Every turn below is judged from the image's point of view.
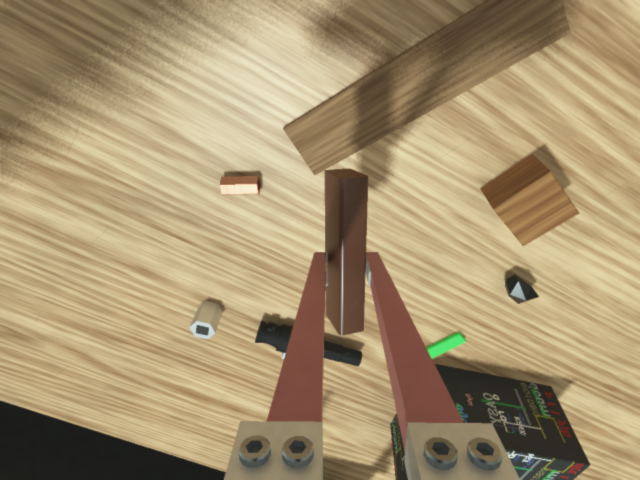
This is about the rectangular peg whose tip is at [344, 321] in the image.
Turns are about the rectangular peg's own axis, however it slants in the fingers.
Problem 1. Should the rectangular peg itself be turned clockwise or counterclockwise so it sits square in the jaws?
Clockwise
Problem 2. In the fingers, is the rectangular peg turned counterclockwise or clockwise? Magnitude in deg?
19° counterclockwise
